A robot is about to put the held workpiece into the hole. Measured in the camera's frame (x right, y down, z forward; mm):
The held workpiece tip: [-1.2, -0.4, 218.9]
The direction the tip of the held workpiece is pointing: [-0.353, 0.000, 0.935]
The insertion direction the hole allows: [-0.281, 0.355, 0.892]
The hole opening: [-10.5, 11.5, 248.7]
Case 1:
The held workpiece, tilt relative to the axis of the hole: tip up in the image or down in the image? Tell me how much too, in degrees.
up, 20°
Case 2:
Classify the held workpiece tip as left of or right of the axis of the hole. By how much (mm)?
left, 0.1 mm
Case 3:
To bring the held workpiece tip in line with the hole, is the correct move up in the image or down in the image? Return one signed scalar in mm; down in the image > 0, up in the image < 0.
0.1
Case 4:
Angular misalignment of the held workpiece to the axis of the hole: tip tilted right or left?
left
